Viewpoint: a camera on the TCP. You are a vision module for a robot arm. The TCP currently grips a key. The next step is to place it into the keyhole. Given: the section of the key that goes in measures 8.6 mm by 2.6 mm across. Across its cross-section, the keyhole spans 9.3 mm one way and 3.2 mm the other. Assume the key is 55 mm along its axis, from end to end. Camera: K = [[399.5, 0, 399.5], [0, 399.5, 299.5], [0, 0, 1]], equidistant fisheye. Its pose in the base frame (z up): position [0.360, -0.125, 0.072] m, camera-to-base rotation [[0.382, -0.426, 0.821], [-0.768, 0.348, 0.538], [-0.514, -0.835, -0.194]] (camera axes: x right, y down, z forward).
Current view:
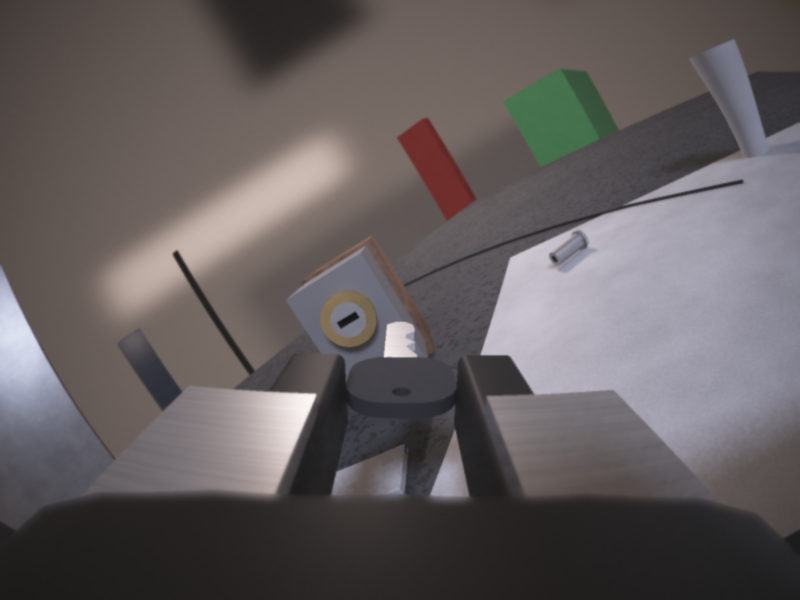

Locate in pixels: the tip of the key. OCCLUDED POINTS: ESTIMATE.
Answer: (400, 325)

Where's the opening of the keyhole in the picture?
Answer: (348, 320)

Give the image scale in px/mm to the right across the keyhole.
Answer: 2.5

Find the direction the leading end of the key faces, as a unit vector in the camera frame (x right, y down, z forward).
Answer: [0.00, -0.25, 0.97]

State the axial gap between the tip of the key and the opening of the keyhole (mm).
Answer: 29 mm

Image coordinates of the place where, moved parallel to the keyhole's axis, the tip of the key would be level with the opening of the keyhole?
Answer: (399, 305)

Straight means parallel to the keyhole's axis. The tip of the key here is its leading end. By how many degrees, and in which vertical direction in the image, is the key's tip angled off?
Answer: 2° up

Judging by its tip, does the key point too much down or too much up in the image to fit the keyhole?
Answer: up

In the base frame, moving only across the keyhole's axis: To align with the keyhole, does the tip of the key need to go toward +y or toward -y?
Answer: +y

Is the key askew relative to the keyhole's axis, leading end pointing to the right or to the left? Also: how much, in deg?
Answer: right, 1°

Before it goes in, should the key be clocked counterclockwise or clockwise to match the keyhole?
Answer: counterclockwise

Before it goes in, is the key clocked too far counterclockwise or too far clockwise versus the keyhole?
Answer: clockwise

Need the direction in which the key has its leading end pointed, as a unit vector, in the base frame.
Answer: [0.90, 0.44, 0.02]

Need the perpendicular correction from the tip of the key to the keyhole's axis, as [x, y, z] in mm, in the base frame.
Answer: [-9.6, 18.5, 5.4]

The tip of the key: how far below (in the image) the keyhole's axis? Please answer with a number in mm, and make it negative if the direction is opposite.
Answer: -6

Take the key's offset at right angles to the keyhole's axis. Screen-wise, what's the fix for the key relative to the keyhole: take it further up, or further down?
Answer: Take it further down on the screen.

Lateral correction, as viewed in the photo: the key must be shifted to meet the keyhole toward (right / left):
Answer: Left
